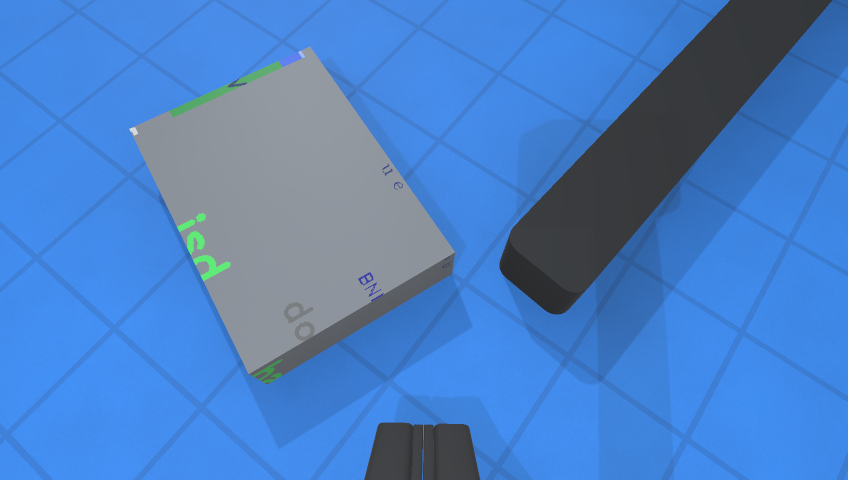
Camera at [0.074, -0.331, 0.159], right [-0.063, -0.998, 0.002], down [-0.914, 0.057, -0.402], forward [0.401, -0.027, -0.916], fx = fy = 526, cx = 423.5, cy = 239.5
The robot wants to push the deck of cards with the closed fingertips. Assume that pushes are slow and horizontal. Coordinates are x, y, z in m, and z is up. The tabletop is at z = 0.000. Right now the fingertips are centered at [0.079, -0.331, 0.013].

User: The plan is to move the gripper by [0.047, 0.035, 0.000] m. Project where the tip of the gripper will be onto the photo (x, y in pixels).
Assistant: [293, 284]

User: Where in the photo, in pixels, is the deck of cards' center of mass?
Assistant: [290, 201]

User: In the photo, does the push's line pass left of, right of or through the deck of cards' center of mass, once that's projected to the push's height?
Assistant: Left of it

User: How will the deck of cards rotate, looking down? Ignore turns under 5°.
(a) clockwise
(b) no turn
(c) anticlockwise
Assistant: a

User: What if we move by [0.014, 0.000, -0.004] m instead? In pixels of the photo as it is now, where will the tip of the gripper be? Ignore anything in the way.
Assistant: [419, 393]

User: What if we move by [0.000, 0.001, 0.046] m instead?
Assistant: [417, 439]

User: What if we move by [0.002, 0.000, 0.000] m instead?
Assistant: [422, 441]
